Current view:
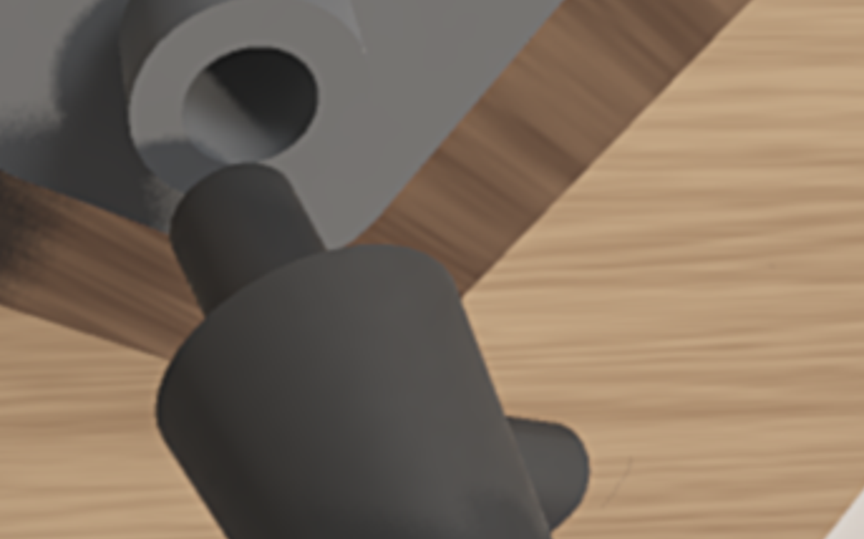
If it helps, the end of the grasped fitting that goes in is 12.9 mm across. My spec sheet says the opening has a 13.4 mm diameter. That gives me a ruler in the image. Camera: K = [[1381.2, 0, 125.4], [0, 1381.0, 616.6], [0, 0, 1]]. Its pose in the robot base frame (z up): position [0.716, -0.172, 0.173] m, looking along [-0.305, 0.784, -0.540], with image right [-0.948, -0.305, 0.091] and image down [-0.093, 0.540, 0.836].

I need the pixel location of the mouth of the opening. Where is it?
(250, 107)
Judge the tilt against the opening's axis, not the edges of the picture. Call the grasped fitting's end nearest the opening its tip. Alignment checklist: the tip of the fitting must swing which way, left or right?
right
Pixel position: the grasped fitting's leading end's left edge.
(171, 238)
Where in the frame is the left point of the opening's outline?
(183, 124)
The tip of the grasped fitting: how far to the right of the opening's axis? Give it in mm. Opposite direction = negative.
-4.0
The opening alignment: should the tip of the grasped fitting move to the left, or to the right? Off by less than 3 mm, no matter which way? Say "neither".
Right
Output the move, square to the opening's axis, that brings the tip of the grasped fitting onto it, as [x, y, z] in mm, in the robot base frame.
[-0.9, -6.2, 0.0]
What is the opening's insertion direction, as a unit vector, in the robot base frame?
[0.00, 0.00, -1.00]
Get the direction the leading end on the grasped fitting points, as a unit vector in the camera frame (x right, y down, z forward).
[-0.31, -0.82, 0.47]
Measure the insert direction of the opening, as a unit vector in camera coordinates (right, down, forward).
[-0.09, -0.84, 0.54]
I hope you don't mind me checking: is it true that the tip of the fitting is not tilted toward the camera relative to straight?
No
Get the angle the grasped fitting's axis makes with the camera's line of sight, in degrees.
49
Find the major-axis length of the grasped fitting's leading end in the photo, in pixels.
129
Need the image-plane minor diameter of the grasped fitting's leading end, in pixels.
85
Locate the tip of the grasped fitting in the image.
(229, 213)
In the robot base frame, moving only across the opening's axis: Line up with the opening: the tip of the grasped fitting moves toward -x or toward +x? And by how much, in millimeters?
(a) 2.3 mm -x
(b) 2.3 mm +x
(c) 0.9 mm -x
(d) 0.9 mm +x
c
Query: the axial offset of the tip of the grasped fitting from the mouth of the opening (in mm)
8.4
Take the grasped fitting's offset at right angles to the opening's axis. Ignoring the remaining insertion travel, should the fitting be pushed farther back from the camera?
No.
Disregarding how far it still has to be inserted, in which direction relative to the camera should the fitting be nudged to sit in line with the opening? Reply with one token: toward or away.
toward
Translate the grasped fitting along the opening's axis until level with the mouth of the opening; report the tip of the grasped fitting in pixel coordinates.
(218, 157)
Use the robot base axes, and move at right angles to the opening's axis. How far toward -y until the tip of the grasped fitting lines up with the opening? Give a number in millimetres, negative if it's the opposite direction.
6.2
